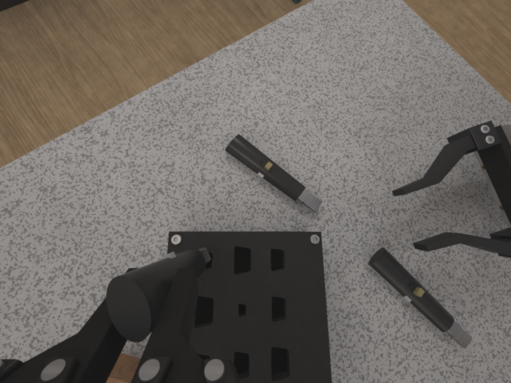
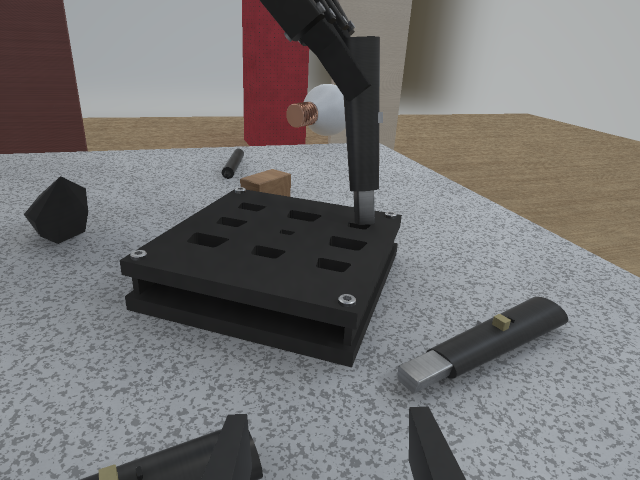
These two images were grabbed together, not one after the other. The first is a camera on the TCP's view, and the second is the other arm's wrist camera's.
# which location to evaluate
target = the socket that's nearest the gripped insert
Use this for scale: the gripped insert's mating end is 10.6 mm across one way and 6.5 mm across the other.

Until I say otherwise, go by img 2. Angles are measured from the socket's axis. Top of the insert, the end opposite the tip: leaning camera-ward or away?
Away

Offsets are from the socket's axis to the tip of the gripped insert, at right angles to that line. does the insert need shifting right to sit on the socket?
no

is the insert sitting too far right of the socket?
yes

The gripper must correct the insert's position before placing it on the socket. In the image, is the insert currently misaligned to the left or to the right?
To the right

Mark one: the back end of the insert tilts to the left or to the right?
left
